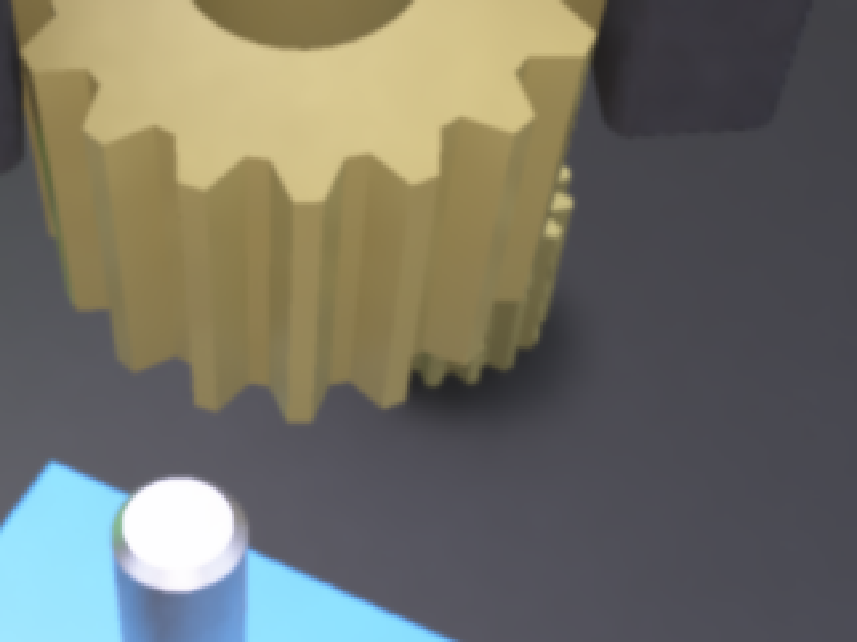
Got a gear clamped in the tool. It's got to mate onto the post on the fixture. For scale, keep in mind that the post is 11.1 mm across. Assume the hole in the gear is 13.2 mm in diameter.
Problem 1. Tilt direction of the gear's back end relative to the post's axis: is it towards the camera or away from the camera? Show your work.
Leading end at (296, 200)
10 mm back along its center line: (299, 84)
If it were straight, that would be at (302, 60)
The difference has a component of 21.9 px towards the camera
At about 12.52 px/mm, that's 21.9 / 12.52 = 1.7 mm
Its back end leans asin(1.7 / 10) = 10° that way, so its leading end points away from the camera
=> towards
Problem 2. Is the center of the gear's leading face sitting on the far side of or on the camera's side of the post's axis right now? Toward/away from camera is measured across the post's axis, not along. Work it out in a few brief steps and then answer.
Leading end at (296, 200), post at (178, 523)
Gap along the axis ≈ 34.7 mm
Pushed straight on, it lands at (281, 539)
Its miss has a component of 17.3 px towards the camera
Scale that way ≈ 10.26 px/mm
Offset = 17.3 / 10.26 = 1.7 mm
=> camera's side
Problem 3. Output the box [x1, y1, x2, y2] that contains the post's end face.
[124, 480, 231, 567]
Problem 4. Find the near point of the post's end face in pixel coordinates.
(177, 568)
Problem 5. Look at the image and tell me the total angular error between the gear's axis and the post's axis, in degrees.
10°
